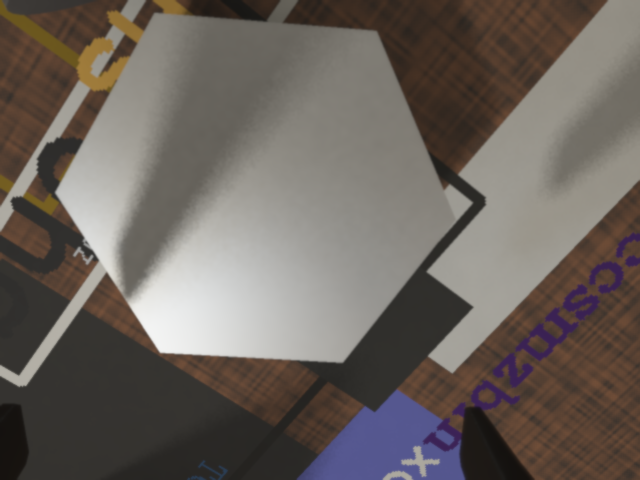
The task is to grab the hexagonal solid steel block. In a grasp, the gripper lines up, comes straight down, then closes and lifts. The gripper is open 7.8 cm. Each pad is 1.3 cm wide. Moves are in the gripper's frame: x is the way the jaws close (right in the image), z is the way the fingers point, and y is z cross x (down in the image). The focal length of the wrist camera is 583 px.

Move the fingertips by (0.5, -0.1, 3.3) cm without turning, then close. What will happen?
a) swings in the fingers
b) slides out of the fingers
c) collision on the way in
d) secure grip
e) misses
b
